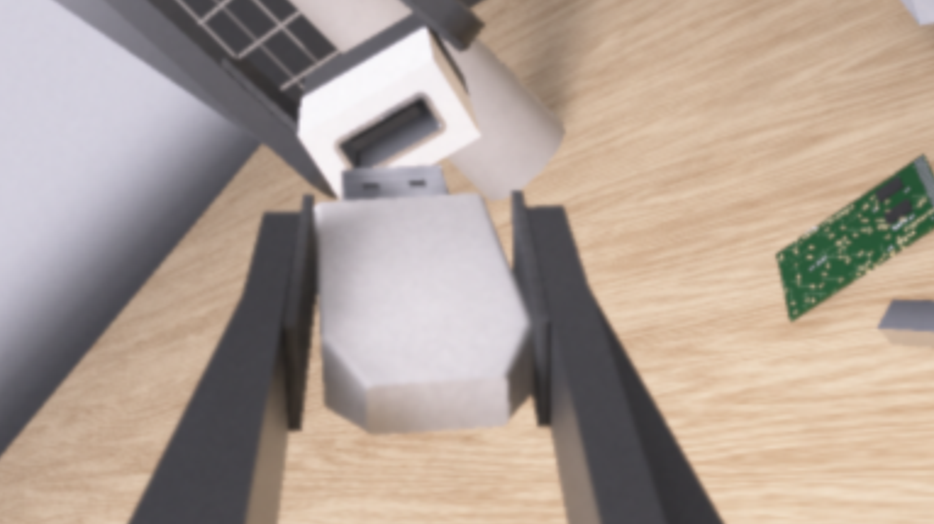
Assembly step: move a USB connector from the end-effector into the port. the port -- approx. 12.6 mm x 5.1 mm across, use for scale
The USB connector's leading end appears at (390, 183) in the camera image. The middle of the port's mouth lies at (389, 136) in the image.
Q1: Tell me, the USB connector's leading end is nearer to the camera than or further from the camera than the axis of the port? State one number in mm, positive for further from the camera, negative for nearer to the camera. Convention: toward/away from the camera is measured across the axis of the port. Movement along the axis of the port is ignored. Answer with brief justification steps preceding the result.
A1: Leading end at (390, 183), port at (389, 136)
Gap along the axis ≈ 10.5 mm
Pushed straight in, it lands at (387, 148)
Its miss has a component of 12.3 px further from the camera
Scale that way ≈ 7.39 px/mm
Offset = 12.3 / 7.39 = 1.7 mm
=> +1.7
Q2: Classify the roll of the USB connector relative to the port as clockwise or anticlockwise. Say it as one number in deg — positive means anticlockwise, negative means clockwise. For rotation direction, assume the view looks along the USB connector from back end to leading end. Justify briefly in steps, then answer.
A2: Across its leading end, its midline runs from (340, 186) to (440, 180)
Matched to the port, that would run from (347, 209) to (433, 157)
So it's rolled about 29° clockwise
=> -29
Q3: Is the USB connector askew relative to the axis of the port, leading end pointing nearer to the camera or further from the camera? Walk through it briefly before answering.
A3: Leading end at (390, 183)
30 mm back along its center line: (416, 306)
If it were straight, that would be at (401, 317)
The difference has a component of 9.1 px nearer to the camera
At about 9.54 px/mm, that's 9.1 / 9.54 = 1.0 mm
Its back end leans asin(1.0 / 30) = 2° that way, so its leading end points further from the camera
=> further
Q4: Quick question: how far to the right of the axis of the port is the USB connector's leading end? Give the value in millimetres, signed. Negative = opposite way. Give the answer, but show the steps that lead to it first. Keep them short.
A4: Leading end at (390, 183), port at (389, 136)
Gap along the axis ≈ 10.5 mm
Pushed straight in, it lands at (387, 148)
Its miss has a component of 3.0 px to the left
Scale that way ≈ 7.88 px/mm
Offset = 3.0 / 7.88 = 0.4 mm
=> -0.4
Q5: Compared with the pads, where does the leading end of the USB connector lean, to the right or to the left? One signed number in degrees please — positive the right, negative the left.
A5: -5
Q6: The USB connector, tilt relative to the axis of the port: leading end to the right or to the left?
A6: left
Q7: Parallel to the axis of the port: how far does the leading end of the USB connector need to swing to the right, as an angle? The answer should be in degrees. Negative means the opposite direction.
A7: +3
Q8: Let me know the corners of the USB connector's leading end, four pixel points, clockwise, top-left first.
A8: (339, 168), (440, 162), (441, 198), (341, 204)
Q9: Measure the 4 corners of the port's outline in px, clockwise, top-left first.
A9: (337, 144), (422, 95), (442, 127), (357, 176)
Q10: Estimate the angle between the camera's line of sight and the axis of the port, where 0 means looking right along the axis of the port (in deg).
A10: 23
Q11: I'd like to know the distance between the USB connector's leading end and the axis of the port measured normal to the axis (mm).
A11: 1.7
